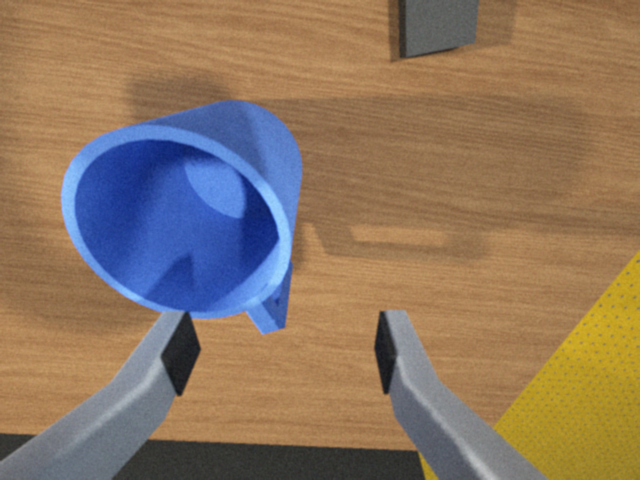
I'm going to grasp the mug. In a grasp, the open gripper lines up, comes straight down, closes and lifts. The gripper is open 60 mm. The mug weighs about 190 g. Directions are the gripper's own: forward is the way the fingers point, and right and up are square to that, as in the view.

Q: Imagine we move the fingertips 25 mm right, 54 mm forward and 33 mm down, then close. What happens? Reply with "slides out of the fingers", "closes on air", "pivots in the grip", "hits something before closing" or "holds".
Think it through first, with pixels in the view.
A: Open fingertips: [288, 296] and [395, 296]
Their height above the table: 45 mm
Way in: a finger hits the mug at [279, 328].
Answer: hits something before closing

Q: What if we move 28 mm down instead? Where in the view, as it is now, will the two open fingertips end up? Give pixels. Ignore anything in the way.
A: [212, 382] and [368, 380]

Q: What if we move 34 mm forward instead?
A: [225, 269] and [361, 269]

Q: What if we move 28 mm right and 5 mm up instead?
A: [280, 320] and [463, 319]

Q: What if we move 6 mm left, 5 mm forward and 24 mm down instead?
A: [199, 362] and [352, 361]
